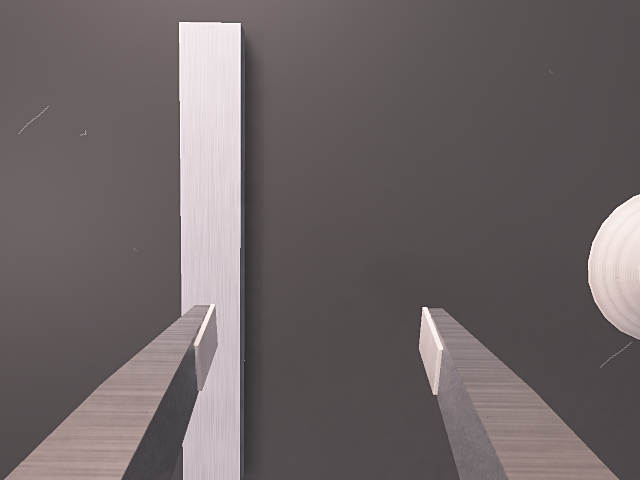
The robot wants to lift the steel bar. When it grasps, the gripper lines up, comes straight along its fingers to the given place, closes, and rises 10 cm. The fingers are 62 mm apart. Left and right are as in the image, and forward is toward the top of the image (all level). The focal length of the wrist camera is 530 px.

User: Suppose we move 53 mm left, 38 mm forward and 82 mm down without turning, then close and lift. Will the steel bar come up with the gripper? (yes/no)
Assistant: yes

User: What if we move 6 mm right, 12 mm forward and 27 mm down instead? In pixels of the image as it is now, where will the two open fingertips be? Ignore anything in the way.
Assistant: (247, 271) and (422, 274)

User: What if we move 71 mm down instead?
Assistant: (247, 283) and (389, 286)
